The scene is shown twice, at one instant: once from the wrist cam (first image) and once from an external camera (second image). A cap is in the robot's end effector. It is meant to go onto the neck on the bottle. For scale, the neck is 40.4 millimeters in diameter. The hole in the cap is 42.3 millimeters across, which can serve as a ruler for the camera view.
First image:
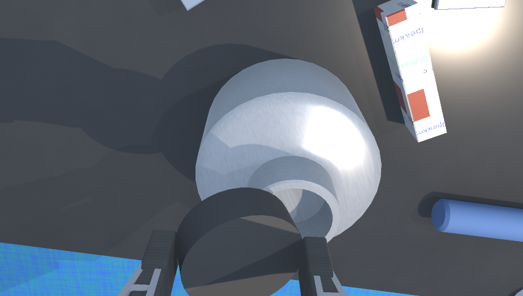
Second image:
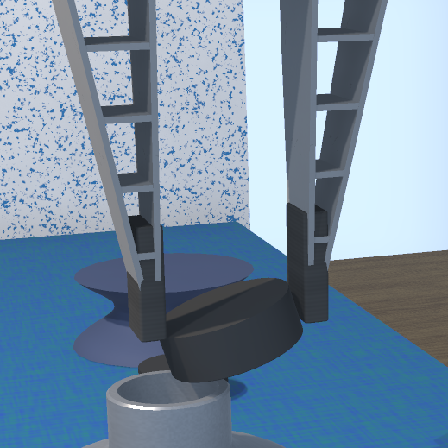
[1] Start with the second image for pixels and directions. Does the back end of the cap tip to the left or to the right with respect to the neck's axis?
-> Left

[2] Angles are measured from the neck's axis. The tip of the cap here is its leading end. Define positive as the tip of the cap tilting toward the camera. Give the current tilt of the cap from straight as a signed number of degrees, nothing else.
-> -3

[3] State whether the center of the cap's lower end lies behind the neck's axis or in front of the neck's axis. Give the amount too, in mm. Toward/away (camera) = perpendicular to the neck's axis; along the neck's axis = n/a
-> 6.2 mm behind
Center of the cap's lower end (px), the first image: (234, 234)
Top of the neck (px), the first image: (292, 221)
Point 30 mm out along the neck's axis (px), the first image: (299, 276)
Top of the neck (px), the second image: (168, 387)
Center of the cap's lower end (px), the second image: (237, 350)
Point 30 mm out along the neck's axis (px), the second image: (164, 298)
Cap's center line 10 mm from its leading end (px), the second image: (227, 323)
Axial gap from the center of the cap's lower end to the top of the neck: 9.6 mm
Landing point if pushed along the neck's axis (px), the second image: (238, 378)
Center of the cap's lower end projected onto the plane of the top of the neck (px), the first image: (235, 218)

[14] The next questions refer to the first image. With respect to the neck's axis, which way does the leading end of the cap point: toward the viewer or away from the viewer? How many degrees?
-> 3 degrees toward

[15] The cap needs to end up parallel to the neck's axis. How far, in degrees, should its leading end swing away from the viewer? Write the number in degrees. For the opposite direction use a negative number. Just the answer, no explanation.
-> +3

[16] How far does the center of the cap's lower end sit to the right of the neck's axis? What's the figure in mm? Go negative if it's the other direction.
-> -23.9
